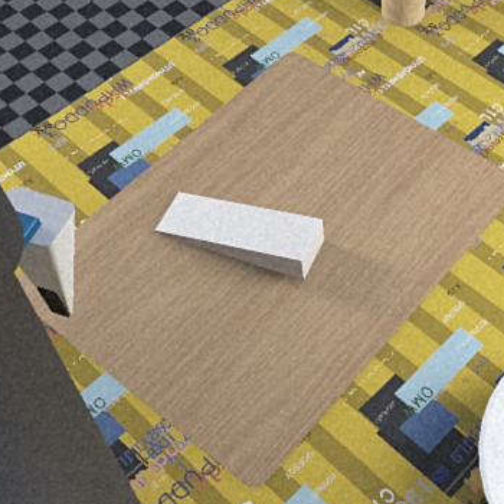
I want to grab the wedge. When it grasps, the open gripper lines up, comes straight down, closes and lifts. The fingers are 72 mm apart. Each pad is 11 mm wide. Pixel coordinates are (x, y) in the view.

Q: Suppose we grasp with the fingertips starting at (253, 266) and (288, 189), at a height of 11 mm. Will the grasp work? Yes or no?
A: Yes
